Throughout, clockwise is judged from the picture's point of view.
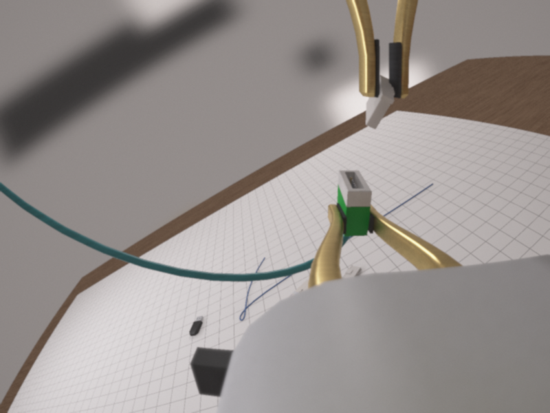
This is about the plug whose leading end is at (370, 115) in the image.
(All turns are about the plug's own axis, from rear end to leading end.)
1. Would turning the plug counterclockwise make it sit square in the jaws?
Yes
